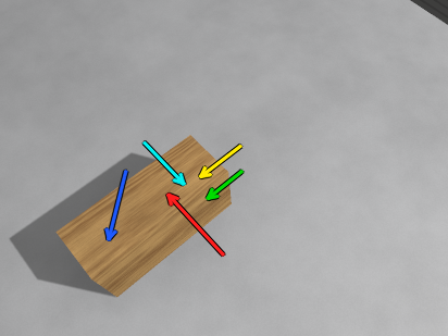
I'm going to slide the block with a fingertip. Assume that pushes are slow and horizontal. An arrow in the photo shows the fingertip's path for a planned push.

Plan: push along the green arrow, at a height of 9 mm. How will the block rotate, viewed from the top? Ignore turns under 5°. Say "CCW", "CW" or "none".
none
